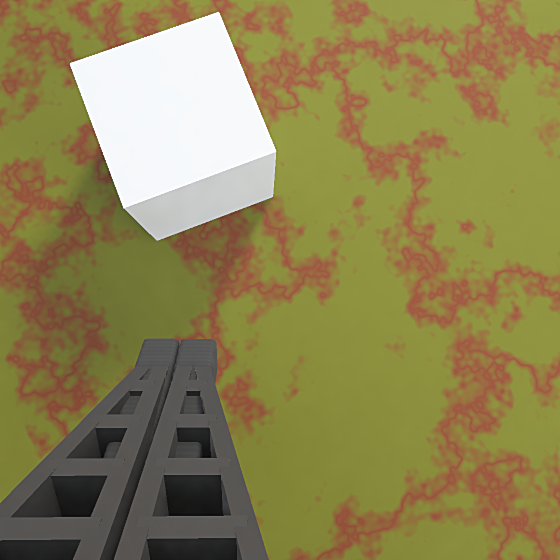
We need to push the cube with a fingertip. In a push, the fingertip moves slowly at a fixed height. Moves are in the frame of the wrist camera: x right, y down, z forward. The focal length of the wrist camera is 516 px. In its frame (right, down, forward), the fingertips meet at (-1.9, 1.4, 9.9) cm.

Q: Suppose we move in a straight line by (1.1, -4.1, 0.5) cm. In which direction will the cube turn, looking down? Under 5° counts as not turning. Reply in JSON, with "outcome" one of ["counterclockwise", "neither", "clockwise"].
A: {"outcome": "counterclockwise"}
